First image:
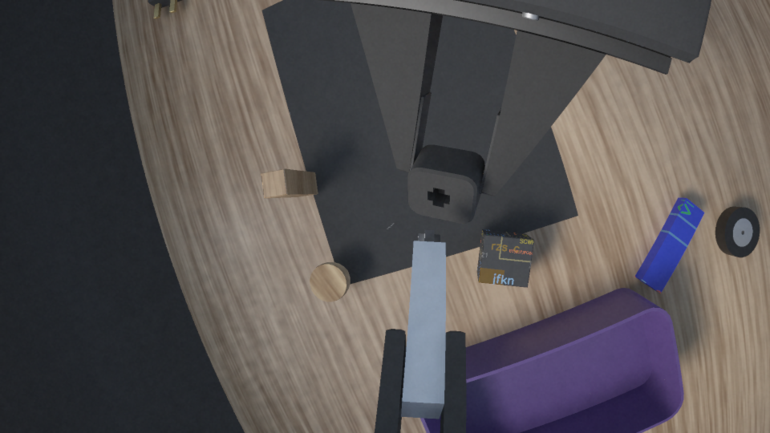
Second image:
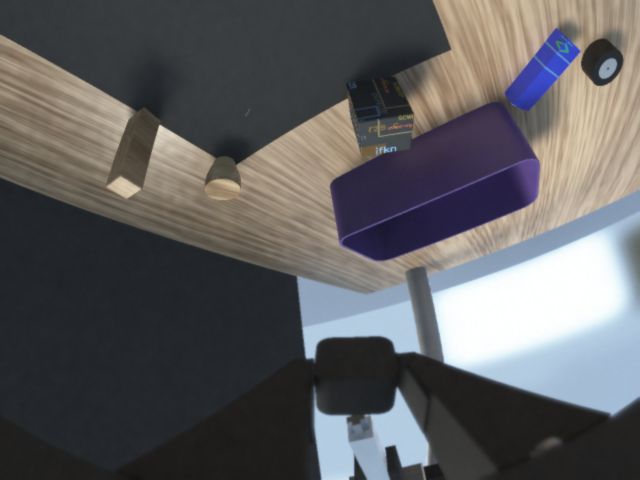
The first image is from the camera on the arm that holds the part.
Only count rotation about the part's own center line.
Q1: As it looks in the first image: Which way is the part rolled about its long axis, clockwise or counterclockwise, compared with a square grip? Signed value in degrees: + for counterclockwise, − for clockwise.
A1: -3
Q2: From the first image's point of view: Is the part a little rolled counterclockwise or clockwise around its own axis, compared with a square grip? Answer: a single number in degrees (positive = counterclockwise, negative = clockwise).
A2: -3
